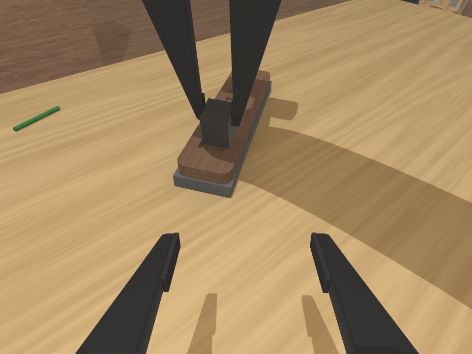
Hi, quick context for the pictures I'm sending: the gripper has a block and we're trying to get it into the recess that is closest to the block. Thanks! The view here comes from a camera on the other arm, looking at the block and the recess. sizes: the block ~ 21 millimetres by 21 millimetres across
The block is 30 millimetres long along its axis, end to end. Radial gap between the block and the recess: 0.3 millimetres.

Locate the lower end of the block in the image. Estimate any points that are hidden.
(220, 136)

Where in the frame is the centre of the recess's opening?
(214, 141)

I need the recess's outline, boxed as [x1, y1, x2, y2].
[197, 131, 230, 152]

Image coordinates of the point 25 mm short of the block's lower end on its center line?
(218, 114)

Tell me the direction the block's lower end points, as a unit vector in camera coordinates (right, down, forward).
[0.02, 0.53, 0.85]

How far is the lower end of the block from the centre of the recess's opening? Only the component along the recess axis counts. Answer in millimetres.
6.3 mm

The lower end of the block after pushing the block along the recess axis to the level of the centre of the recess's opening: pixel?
(220, 142)

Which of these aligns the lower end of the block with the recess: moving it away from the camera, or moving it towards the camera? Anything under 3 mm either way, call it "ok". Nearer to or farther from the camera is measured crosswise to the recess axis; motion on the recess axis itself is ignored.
ok

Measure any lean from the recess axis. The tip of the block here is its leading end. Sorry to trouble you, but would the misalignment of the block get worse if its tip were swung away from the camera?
Yes

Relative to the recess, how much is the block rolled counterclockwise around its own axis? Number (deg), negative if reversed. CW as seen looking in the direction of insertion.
0.0

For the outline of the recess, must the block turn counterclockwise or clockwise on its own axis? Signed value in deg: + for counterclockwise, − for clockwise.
0.0

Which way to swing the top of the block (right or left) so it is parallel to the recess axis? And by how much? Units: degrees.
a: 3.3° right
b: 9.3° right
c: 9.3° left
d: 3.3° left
a

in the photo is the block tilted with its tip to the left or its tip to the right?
right
